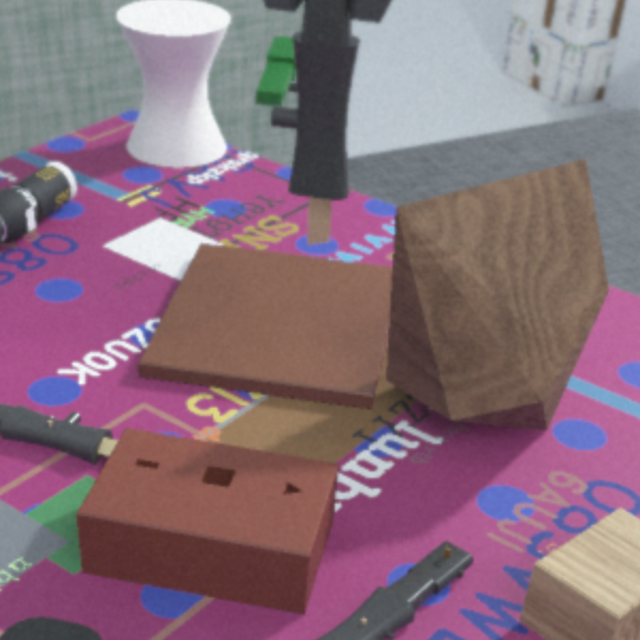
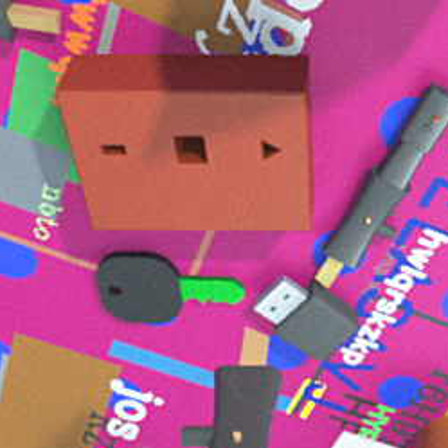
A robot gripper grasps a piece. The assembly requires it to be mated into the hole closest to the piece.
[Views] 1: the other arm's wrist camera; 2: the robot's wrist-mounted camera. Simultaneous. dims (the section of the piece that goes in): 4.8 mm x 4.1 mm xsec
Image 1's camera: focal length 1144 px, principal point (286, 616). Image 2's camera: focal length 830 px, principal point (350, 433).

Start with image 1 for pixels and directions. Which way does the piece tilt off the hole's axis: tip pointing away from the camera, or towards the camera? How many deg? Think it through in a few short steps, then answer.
If it were straight, the piece would be seen about 64° from end-on
It's seen about 63° from end-on
Its rear end leans 64 - 63 = 1° towards the camera, so its tip points away from the camera
Final answer: away, 1°
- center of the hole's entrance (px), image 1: (291, 489)
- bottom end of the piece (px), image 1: (316, 240)
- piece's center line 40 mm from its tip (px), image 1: (326, 30)
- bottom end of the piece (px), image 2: (254, 336)
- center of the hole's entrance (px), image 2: (268, 150)
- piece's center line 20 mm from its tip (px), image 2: (243, 418)
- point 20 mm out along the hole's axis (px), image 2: (261, 198)
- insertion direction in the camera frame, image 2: [0.01, -0.75, 0.67]
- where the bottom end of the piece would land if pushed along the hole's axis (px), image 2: (277, 153)
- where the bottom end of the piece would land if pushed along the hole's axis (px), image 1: (299, 492)
